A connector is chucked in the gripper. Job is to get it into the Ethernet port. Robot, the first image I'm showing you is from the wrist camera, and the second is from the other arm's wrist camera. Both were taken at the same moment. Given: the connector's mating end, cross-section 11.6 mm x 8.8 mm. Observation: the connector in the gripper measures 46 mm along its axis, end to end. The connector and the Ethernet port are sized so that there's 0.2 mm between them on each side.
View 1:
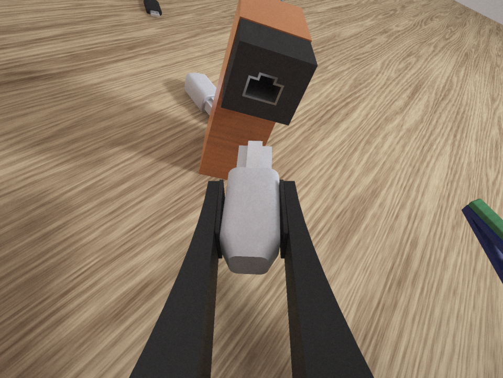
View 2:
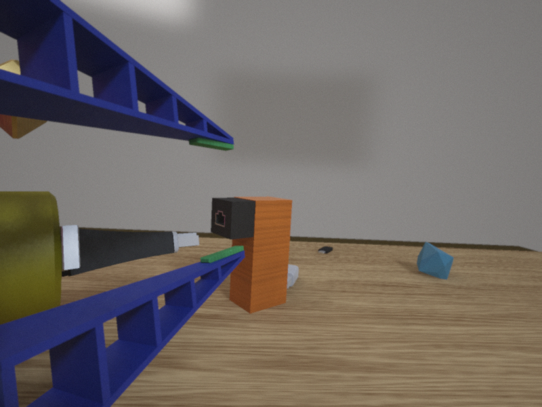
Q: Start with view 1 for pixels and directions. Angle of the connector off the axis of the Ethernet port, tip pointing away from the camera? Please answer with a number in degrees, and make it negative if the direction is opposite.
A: 1.2

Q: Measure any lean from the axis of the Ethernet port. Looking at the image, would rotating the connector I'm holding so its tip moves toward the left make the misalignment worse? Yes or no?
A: No

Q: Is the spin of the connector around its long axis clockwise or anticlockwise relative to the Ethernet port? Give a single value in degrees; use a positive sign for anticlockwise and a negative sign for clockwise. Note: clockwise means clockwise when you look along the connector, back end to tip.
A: 17.4

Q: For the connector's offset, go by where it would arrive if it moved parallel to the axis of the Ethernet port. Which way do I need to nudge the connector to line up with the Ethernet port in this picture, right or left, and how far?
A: Right, 3 mm

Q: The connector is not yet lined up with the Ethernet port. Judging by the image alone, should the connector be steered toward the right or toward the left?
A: Toward the right

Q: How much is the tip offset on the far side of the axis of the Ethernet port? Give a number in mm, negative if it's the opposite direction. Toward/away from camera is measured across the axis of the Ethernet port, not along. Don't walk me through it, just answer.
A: 13

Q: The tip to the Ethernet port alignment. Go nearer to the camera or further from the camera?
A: Nearer
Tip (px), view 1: (255, 152)
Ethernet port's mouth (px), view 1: (262, 90)
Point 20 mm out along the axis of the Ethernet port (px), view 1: (264, 122)
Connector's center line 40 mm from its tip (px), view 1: (249, 246)
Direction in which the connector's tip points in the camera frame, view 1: [0.05, -0.72, 0.69]
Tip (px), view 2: (195, 240)
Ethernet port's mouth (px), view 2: (220, 219)
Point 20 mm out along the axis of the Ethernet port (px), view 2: (194, 221)
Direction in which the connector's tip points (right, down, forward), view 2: [0.81, -0.01, 0.59]
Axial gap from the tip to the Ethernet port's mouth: 20 mm
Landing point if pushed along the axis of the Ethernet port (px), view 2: (220, 238)
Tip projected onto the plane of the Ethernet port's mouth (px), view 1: (254, 120)

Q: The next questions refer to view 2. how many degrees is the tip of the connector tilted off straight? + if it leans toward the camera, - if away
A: +2.8°

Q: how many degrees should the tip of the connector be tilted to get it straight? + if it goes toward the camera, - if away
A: -2.8°

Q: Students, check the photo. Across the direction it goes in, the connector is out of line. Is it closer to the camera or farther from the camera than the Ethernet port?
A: Farther

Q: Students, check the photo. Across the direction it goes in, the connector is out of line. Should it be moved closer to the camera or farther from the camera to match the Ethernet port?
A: Closer
